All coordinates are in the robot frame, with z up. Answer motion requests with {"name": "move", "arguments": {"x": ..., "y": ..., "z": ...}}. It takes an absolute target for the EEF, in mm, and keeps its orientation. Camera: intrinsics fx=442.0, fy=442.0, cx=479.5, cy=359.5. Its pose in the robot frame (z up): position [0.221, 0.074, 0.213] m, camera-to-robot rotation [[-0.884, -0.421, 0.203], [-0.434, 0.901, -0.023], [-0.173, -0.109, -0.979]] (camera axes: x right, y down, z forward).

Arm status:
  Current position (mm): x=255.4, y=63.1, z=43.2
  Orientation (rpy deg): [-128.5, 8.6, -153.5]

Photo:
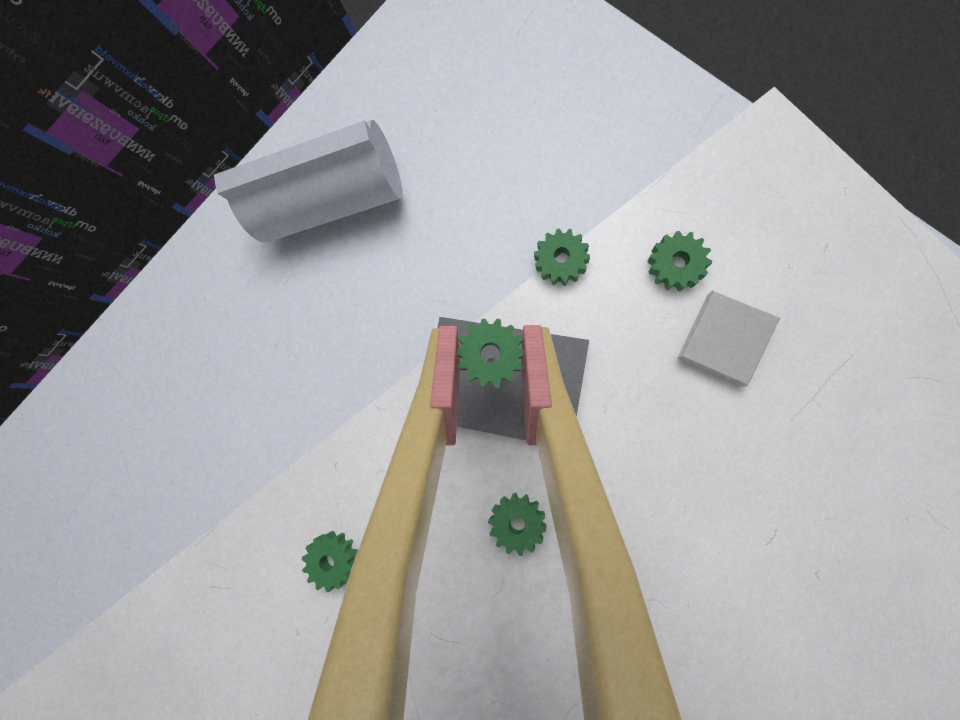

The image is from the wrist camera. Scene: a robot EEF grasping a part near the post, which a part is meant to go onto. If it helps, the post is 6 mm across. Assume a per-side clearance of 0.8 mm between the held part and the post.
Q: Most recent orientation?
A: [-128.5, 8.6, -153.5]
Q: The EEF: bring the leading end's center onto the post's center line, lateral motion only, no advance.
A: {"name": "move", "arguments": {"x": 256.0, "y": 65.2, "z": 43.2}}
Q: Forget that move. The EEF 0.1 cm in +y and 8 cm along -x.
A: {"name": "move", "arguments": {"x": 175.4, "y": 64.1, "z": 43.2}}
